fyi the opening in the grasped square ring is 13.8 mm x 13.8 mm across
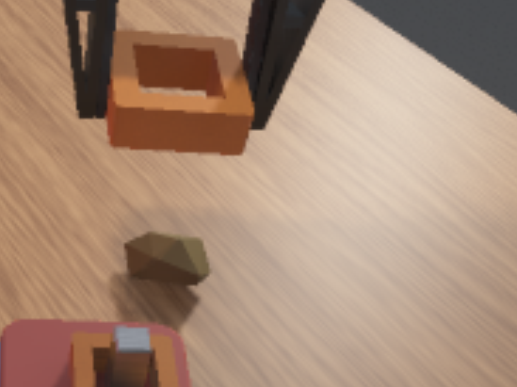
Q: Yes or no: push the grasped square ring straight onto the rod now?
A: Yes. It's lined up and straight, so slide it straight on.
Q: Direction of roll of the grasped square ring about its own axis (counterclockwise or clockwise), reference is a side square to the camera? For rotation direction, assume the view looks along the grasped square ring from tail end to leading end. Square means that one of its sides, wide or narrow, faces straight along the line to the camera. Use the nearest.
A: counterclockwise
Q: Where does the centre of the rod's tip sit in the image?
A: [132, 338]
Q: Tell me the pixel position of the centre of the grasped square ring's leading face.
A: [170, 112]
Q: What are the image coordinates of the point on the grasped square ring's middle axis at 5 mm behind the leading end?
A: [175, 86]
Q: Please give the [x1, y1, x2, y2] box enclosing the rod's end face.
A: [116, 326, 149, 349]
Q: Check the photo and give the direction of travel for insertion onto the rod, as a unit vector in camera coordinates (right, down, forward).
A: [-0.13, 0.64, 0.76]
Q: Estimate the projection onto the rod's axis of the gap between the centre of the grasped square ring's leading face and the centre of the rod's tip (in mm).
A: 55 mm
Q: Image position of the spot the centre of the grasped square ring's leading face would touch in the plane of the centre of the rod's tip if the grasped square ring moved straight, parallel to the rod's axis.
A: [125, 337]
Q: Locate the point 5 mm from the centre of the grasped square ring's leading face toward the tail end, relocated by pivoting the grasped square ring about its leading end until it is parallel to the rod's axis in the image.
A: [175, 86]
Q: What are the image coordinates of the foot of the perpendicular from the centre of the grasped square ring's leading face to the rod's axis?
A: [178, 113]
